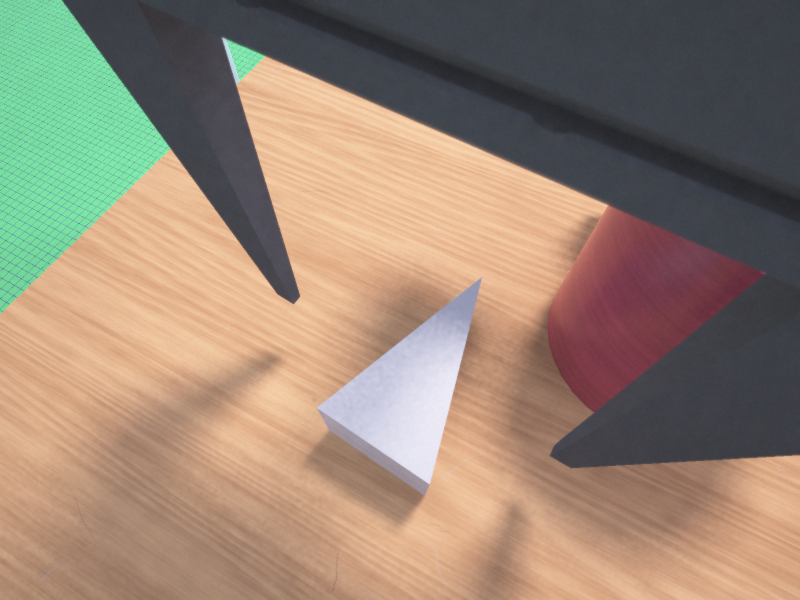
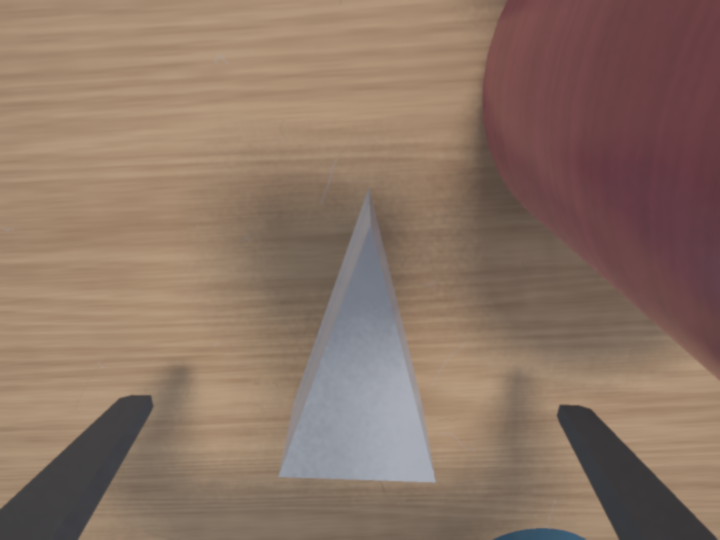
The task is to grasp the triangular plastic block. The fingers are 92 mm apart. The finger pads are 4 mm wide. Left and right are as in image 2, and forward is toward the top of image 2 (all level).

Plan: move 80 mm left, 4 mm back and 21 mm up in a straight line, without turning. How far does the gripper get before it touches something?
All the way
